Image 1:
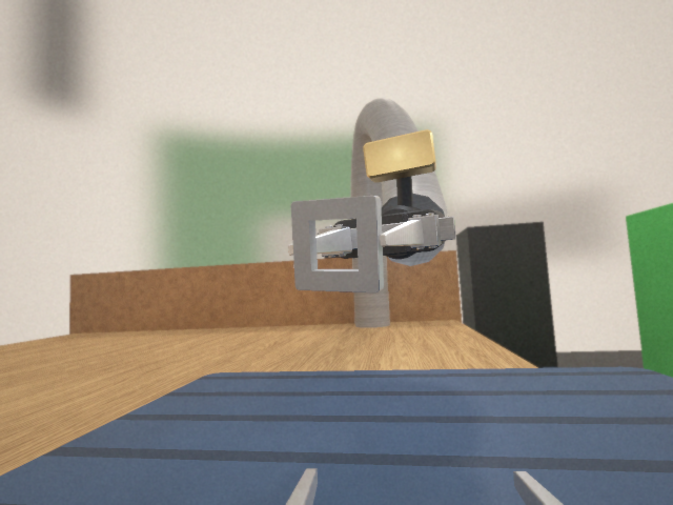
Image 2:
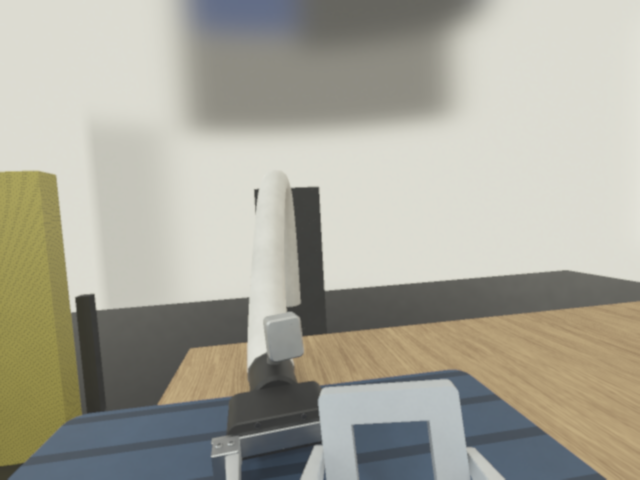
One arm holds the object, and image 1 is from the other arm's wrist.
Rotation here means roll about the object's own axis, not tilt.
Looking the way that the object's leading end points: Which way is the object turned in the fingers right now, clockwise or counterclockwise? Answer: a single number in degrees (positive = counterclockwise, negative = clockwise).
4
